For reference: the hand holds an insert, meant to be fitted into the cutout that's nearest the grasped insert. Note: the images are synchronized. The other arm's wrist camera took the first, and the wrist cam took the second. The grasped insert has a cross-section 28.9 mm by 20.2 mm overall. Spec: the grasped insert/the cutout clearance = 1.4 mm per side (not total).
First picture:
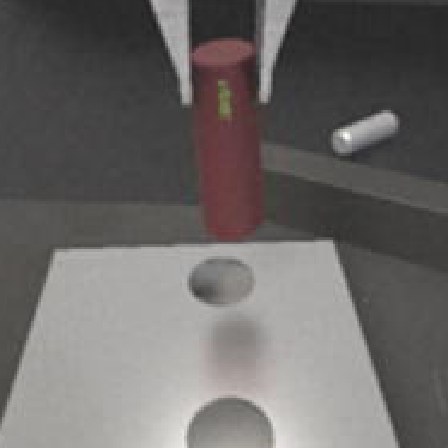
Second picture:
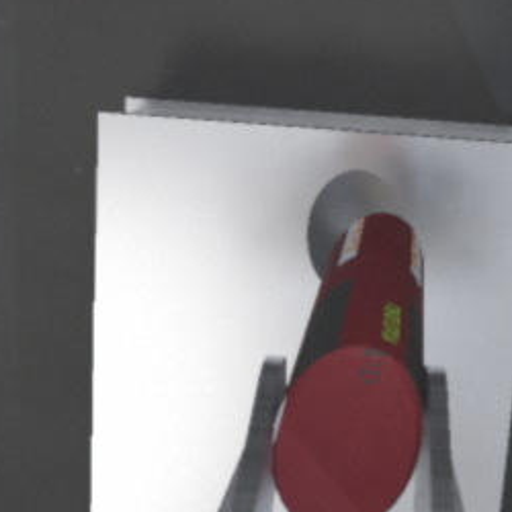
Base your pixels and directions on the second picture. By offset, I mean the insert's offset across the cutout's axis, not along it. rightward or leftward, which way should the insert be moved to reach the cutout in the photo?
leftward
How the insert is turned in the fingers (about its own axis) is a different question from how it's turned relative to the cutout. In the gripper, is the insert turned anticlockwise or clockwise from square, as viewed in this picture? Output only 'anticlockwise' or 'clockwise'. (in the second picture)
clockwise
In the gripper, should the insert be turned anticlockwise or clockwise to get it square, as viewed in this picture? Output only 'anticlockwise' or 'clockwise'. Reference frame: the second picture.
anticlockwise
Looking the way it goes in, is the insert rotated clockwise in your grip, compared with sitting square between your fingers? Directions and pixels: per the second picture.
Yes
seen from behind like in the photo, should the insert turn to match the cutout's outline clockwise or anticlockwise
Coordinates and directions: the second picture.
anticlockwise
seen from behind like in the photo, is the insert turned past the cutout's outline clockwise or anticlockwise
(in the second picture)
clockwise
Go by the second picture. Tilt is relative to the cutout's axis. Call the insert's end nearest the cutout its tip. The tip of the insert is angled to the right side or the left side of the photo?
It is angled to the right side.
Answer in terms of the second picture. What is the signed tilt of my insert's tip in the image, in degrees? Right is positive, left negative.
3°
